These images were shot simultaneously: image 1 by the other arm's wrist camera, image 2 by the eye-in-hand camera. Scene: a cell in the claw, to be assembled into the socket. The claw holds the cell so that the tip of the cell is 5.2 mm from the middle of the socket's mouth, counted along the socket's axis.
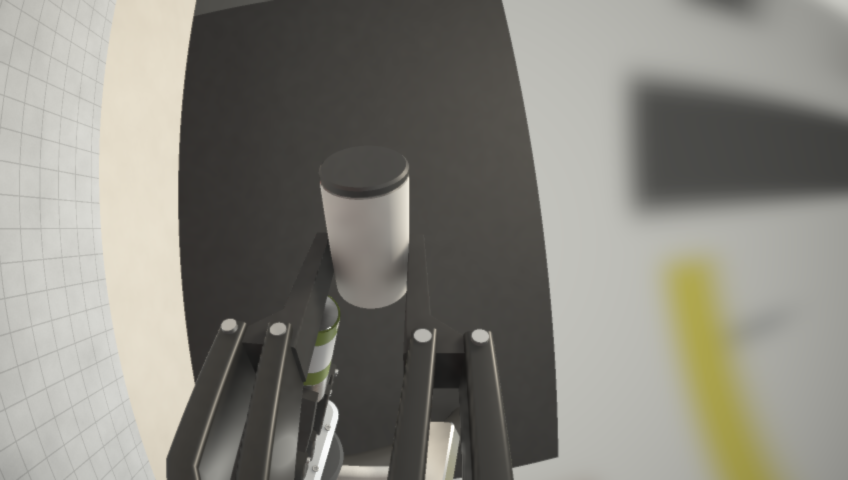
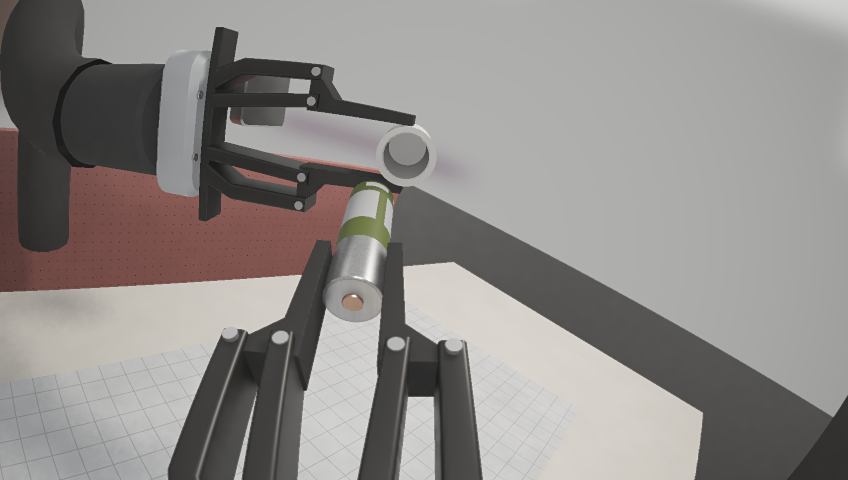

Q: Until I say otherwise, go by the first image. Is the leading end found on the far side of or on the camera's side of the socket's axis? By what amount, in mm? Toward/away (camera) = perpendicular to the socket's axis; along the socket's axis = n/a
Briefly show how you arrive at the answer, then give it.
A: Leading end at (314, 311), socket at (372, 280)
Gap along the axis ≈ 5.2 mm
Pushed straight in, it lands at (312, 302)
Its miss has a component of 11.2 px towards the camera
Scale that way ≈ 1.85 px/mm
Offset = 11.2 / 1.85 = 6.1 mm
Answer: camera's side, 6.1 mm
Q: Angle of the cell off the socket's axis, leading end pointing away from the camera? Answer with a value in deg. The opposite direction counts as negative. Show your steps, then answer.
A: Leading end at (314, 311)
50 mm back along its center line: (307, 370)
If it were straight, that would be at (333, 377)
The difference has a component of 9.0 px away from the camera
At about 1.71 px/mm, that's 9.0 / 1.71 = 5.3 mm
Its rear end leans asin(5.3 / 50) = 6° that way, so its leading end points towards the camera
Answer: -6
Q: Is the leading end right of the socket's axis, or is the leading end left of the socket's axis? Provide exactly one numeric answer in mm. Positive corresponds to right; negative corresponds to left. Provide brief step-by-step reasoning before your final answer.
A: Leading end at (314, 311), socket at (372, 280)
Gap along the axis ≈ 5.2 mm
Pushed straight in, it lands at (312, 302)
Its miss has a component of 63.9 px left
Scale that way ≈ 2.55 px/mm
Offset = 63.9 / 2.55 = 25.1 mm
Answer: -25.1
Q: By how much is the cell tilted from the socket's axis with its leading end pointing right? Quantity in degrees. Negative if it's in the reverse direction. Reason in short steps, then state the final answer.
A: Leading end at (314, 311)
50 mm back along its center line: (307, 370)
If it were straight, that would be at (333, 377)
The difference has a component of 24.5 px left
At about 2.02 px/mm, that's 24.5 / 2.02 = 12.1 mm
Its rear end leans asin(12.1 / 50) = 14° that way, so its leading end points right
Answer: +14
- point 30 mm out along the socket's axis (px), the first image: (377, 327)
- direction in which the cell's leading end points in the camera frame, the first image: [0.28, -0.71, -0.64]
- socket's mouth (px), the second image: (406, 156)
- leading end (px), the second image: (371, 200)
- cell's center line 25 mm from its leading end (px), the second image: (366, 228)
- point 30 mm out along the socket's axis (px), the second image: (404, 165)
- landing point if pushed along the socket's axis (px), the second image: (372, 197)
